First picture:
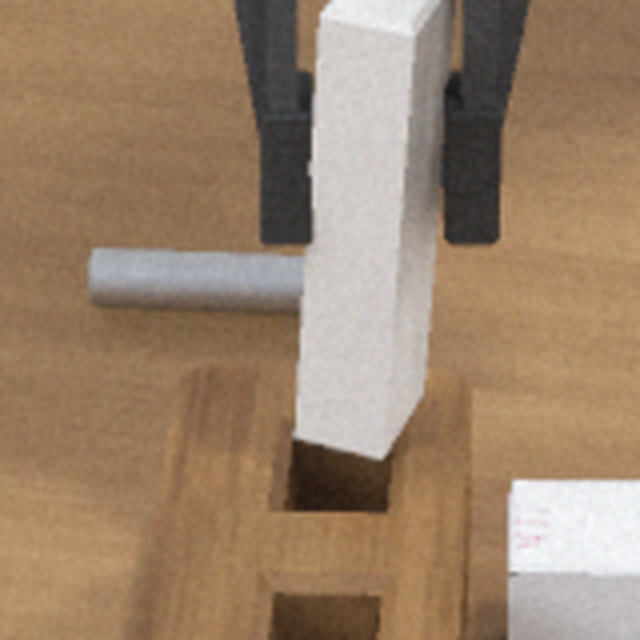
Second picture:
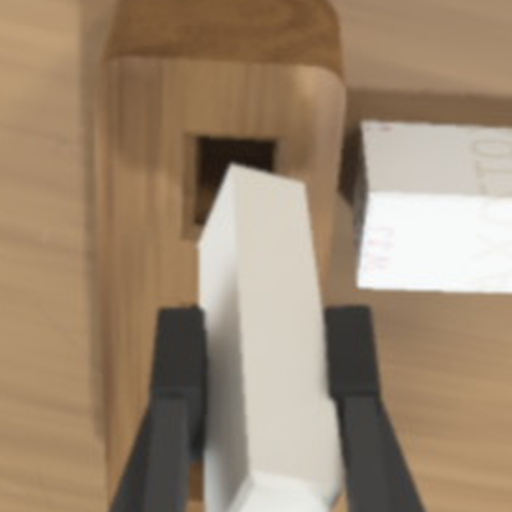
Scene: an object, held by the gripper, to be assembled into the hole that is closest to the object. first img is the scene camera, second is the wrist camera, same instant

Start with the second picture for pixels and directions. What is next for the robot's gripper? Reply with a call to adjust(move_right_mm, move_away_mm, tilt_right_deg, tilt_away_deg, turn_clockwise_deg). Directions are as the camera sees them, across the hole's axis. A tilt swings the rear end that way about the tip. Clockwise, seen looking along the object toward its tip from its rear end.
adjust(-2.4, 0.7, -4, -2, -16)

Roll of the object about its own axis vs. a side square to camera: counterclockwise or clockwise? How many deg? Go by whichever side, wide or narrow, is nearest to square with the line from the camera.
23 deg clockwise

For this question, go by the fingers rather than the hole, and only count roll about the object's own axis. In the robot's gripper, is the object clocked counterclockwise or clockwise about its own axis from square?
clockwise
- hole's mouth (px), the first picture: [339, 465]
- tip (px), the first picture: [359, 421]
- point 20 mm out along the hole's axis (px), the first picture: [336, 320]
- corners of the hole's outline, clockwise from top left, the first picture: [291, 426], [394, 428], [388, 504], [282, 502]
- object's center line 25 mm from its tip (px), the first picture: [372, 241]
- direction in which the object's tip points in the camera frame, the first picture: [-0.01, 0.81, 0.59]
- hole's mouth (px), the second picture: [234, 190]
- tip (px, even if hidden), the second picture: [250, 210]
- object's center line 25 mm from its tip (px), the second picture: [259, 327]
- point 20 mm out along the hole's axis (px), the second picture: [229, 273]
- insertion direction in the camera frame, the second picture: [0.00, -0.51, 0.86]
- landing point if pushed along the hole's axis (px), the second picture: [251, 187]
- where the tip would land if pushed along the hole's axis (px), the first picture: [359, 462]
